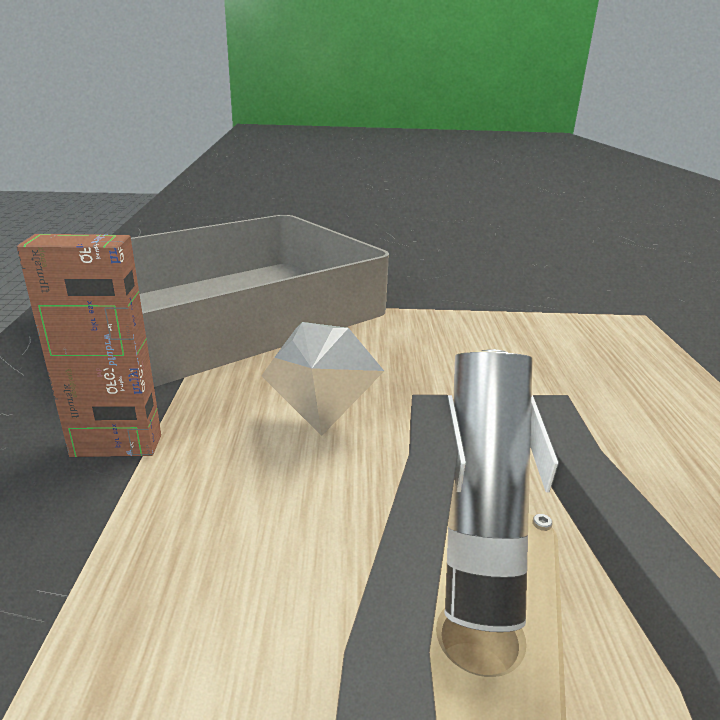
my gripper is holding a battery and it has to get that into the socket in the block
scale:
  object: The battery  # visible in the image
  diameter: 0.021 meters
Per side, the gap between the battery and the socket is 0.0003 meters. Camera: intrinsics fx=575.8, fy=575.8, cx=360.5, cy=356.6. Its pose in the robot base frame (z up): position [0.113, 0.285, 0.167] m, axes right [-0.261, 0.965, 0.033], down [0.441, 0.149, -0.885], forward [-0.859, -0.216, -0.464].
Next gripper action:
Tilt the battery's tail end 9 degrees right and 33 degrees to the near side, pivoting on its leading end. Shift the battery 4.3 mm to the far side. Then slide it straight in.
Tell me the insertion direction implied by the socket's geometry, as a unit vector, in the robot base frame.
[0.00, 0.00, -1.00]
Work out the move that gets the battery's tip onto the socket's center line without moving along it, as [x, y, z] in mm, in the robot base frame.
[-4.3, 0.2, 0.0]
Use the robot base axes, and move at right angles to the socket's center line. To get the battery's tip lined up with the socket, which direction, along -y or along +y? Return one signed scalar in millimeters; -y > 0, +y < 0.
-0.2
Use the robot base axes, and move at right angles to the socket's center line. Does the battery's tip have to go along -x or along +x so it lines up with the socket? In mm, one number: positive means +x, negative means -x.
-4.3
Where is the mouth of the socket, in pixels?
(480, 634)
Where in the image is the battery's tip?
(484, 618)
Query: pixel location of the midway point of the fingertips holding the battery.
(487, 409)
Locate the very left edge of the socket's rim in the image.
(443, 622)
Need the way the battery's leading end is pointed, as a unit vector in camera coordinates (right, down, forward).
[-0.06, 0.99, -0.11]
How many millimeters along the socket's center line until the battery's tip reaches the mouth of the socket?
11.9 mm
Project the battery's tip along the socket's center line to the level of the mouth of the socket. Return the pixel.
(478, 647)
